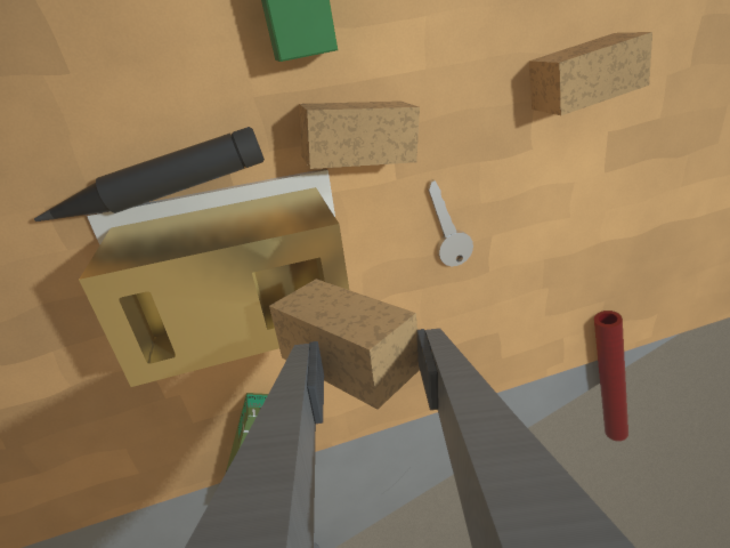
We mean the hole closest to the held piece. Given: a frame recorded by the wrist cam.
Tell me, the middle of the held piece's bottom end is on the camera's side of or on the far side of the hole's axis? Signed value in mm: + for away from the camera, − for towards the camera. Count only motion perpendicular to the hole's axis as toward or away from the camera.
+5.5

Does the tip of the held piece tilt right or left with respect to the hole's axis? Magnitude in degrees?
left, 33°

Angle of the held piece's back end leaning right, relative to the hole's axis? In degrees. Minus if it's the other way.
+33
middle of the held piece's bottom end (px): [299, 318]
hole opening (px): [293, 294]
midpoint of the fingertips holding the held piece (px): [369, 352]
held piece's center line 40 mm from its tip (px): [387, 356]
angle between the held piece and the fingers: 45°
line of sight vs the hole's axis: 30°
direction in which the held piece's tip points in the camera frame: [-0.75, -0.22, 0.63]
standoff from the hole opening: 7.6 mm
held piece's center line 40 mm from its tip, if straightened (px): [320, 393]
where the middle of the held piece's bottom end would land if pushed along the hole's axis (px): [296, 307]
